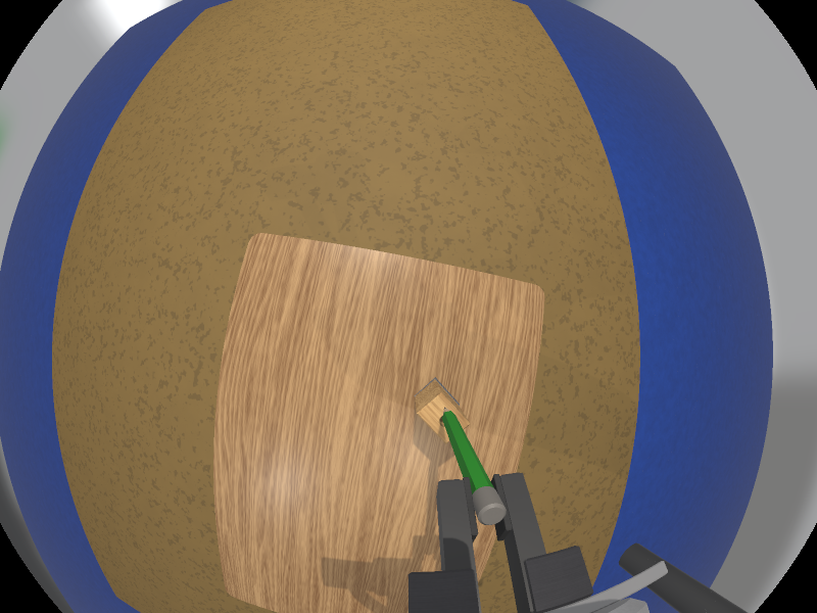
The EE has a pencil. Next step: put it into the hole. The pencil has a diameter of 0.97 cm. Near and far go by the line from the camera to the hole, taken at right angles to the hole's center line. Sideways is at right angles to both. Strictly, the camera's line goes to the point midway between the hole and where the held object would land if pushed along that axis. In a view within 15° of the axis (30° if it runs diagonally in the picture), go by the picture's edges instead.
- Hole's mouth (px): (446, 421)
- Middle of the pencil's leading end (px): (444, 407)
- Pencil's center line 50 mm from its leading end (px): (454, 430)
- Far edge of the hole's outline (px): (448, 426)
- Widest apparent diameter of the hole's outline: 13 px
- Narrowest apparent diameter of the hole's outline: 12 px
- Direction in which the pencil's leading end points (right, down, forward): [0.00, 0.07, 1.00]
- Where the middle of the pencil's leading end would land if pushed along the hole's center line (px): (442, 402)
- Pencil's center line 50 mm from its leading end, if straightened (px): (455, 430)
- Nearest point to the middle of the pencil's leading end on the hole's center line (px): (448, 426)

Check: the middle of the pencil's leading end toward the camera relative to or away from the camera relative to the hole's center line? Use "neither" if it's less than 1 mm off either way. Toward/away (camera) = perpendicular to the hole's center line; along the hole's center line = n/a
Toward
